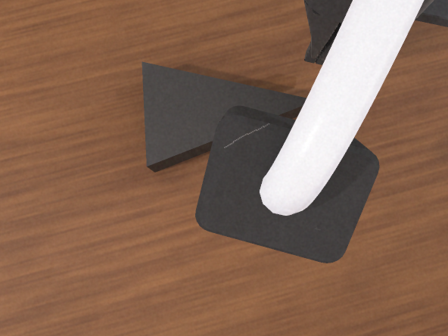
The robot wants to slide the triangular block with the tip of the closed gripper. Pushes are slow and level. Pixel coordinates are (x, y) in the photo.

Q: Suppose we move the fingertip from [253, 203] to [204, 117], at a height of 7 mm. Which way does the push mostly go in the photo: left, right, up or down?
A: up

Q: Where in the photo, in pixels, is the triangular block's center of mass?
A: [203, 114]

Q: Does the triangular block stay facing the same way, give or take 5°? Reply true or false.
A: true
